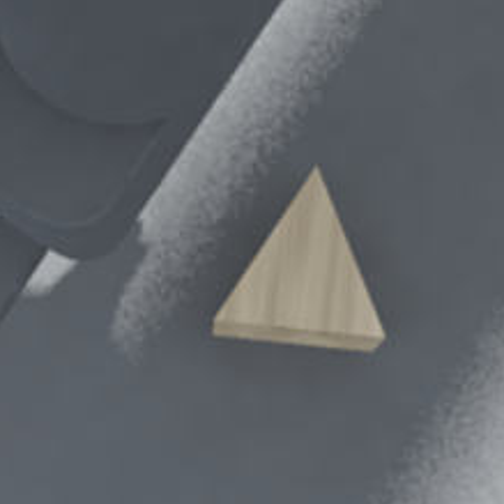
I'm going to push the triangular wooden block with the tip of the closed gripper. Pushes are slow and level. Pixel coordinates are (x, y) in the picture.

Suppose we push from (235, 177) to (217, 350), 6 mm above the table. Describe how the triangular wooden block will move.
It slides, and turns counterclockwise by about 20° (seen from above).

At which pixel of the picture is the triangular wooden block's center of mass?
(301, 283)

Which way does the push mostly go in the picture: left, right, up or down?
down
